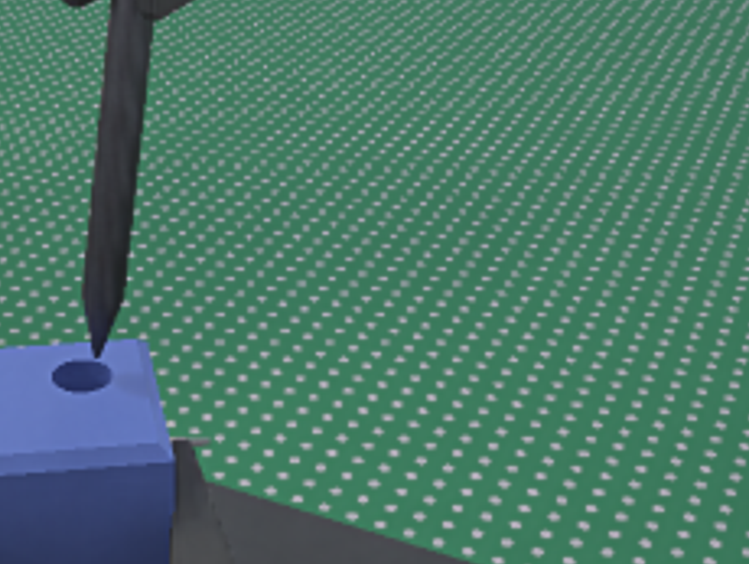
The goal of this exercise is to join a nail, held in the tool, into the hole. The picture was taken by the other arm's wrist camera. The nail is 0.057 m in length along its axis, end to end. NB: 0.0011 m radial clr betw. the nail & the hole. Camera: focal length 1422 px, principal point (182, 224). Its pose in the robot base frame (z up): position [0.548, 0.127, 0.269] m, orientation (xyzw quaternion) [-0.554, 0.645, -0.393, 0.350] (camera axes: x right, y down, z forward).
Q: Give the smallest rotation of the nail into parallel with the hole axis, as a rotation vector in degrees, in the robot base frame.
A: [-8, -11, 0]
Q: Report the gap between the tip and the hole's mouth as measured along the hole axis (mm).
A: 2 mm
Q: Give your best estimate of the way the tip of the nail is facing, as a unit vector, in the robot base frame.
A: [-0.20, 0.16, -0.97]
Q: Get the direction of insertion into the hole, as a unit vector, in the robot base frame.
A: [0.00, 0.02, -1.00]
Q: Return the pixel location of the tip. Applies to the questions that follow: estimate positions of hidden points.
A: (96, 357)
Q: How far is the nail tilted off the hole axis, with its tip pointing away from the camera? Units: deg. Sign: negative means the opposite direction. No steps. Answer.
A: -12
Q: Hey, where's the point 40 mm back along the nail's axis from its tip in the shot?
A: (132, 13)
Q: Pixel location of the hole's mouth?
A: (82, 375)
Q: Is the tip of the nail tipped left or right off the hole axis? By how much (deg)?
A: Left, 7°
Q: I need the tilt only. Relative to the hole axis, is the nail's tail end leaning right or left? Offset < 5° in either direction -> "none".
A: Right
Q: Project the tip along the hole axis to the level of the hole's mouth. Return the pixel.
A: (97, 373)
